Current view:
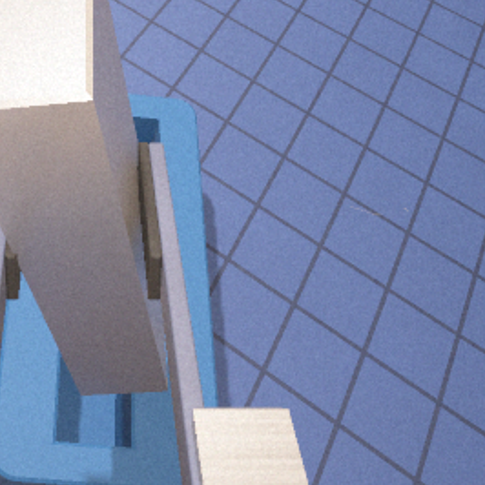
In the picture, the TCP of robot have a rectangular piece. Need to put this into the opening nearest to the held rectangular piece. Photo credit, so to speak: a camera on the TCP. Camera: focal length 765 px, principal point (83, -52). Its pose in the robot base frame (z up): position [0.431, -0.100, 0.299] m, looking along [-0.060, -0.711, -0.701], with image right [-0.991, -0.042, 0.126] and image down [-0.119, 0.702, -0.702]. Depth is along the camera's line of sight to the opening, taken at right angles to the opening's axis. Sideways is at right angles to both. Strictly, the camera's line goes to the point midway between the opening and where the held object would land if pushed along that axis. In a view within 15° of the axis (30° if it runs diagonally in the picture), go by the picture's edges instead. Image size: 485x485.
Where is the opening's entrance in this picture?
(96, 367)
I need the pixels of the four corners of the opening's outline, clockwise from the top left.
(64, 297), (131, 303), (131, 446), (56, 440)
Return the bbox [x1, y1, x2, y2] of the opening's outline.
[56, 297, 131, 446]
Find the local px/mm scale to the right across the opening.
3.4
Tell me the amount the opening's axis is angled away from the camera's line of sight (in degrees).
18.2
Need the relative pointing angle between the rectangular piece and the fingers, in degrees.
70.6
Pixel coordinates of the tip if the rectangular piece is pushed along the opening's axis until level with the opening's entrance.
(99, 365)
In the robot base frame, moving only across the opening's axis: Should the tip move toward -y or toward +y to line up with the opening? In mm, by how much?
1 mm +y
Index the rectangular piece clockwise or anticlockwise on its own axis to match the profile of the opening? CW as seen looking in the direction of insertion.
Clockwise
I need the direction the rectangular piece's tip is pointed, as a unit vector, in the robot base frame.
[-0.29, 0.04, -0.96]
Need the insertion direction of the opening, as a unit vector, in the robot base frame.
[0.00, 0.00, -1.00]
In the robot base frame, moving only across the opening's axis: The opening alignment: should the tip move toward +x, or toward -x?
+x
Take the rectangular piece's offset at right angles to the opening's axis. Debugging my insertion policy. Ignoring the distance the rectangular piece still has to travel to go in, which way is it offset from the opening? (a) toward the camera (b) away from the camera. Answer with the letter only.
b
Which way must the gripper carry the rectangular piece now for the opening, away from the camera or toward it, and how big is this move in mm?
Toward the camera, 1 mm.
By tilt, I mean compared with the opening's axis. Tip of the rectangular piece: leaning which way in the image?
Right
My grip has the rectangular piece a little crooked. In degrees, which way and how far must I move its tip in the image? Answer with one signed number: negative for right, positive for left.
16.2°
